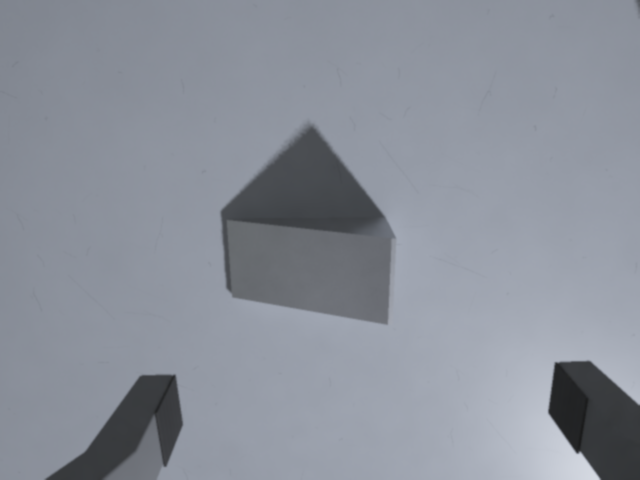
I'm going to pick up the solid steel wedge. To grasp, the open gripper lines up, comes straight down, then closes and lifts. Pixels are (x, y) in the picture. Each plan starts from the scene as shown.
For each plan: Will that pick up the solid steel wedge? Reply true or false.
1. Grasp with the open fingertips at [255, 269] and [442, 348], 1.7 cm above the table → false
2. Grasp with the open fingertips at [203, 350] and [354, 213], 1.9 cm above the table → false
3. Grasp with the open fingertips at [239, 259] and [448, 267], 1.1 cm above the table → false
